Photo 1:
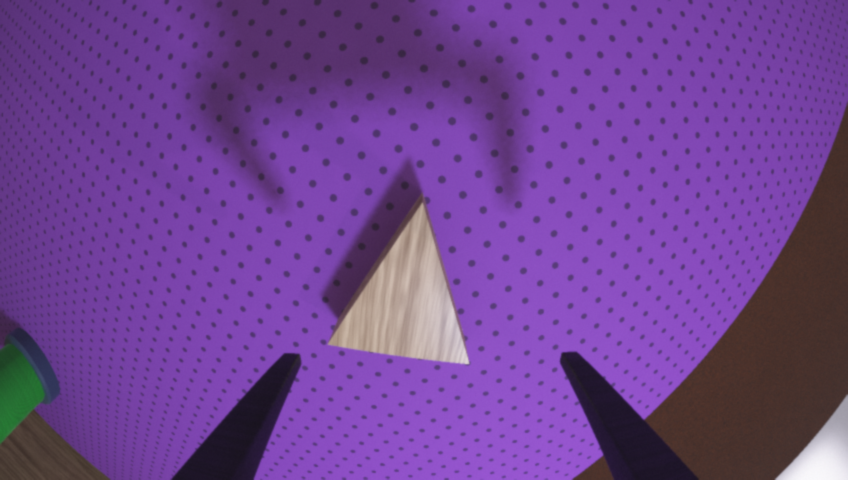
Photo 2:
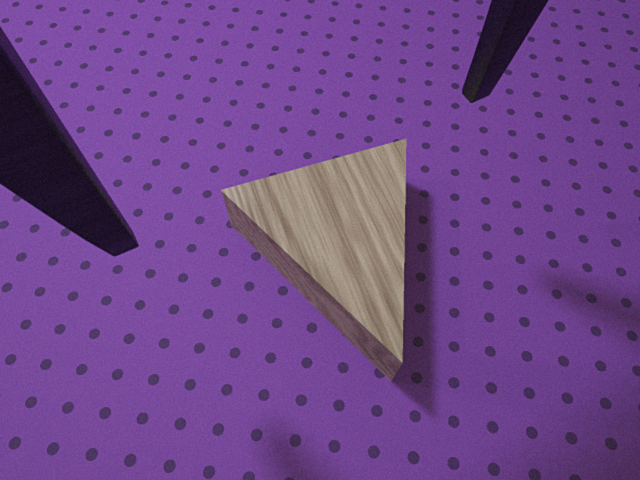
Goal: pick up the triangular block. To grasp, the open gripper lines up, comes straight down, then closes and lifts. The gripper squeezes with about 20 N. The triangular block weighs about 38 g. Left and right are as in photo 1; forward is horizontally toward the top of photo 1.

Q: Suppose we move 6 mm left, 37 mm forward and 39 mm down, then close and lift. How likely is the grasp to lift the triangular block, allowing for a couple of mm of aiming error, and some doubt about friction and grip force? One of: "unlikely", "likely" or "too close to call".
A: unlikely

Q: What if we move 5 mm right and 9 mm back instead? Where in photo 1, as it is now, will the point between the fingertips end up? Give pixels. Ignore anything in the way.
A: [444, 382]

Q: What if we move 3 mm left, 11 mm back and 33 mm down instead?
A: [423, 338]
